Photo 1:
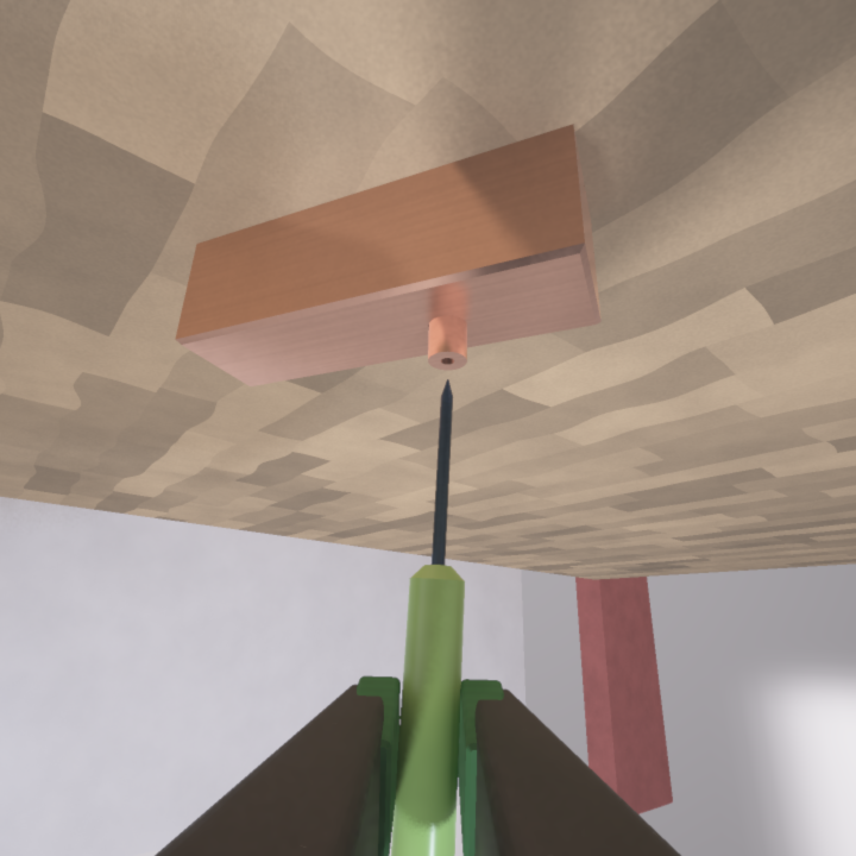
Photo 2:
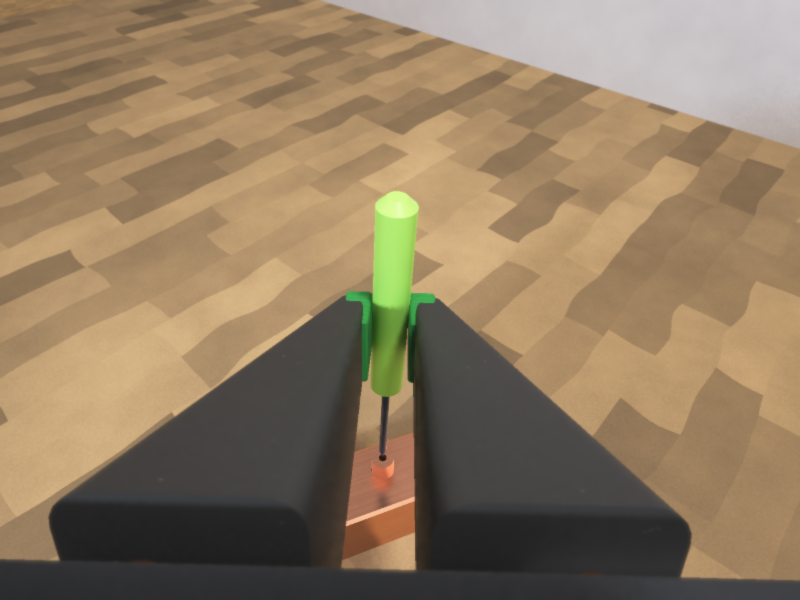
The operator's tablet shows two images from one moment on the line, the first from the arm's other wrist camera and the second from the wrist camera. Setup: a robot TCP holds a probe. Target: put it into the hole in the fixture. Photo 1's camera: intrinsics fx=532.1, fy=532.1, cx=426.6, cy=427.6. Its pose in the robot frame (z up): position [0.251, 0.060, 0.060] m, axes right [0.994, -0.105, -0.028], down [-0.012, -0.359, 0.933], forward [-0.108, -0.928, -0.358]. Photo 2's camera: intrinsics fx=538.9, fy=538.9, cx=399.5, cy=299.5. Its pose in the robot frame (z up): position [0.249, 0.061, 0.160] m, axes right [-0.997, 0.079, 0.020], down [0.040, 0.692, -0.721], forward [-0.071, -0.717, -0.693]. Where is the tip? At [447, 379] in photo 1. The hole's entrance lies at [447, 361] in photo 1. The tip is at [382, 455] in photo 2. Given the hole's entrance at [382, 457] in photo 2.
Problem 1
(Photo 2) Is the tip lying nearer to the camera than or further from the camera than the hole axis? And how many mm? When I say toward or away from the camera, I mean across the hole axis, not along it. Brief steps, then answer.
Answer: Photo 2: tip at [382, 455], hole at [382, 457]
Photo 1: tip at [447, 379], hole at [447, 361]
Let g be the gap along the axis, d the offset away from photo 2's camera, and s the offset to the right in photo 2
s ≈ -0.2 mm
In photo 2 it looks 0.5 mm out along the axis: 0.5 g + 0.87 d = 0.5
In photo 1 it looks 3.0 mm out along the axis: 0.88 g + 0.47 d + 0.01 s = 3.0
Solving: g = 4.5 mm, d = -2.0 mm
Answer: nearer, 2.0 mm
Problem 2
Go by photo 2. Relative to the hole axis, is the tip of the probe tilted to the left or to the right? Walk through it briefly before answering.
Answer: Tip at [382, 455]
50 mm back along its center line: [389, 329]
If it were straight, that would be at [381, 338]
The difference has a component of 8.1 px to the right
At about 4.5 px/mm, that's 8.1 / 4.5 = 1.8 mm
Its rear end leans asin(1.8 / 50) = 2° that way, so its tip points to the left
Answer: left
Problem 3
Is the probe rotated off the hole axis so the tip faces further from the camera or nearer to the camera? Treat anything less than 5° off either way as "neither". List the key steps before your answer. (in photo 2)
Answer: If it were straight, the probe would be seen about 30° from end-on
It's seen about 33° from end-on
Its rear end leans 33 - 30 = 3° further from the camera, so its tip points nearer to the camera
Answer: neither
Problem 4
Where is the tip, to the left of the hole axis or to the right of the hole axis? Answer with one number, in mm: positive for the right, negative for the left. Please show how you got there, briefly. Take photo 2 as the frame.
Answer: Tip at [382, 455], hole at [382, 457]
Gap along the axis ≈ 4.4 mm
Pushed straight in, it lands at [382, 463]
Its miss has a component of 0.5 px to the left
Scale that way ≈ 3.43 px/mm
Offset = 0.5 / 3.43 = 0.1 mm
Answer: -0.1
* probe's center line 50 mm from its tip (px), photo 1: [429, 723]
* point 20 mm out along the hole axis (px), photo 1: [445, 475]
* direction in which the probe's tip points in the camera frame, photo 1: [0.06, -0.95, 0.31]
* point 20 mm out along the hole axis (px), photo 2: [382, 418]
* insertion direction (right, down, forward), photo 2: [-0.02, 0.72, 0.69]
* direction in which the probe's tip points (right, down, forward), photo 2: [-0.05, 0.75, 0.65]
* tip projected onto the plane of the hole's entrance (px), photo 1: [448, 355]
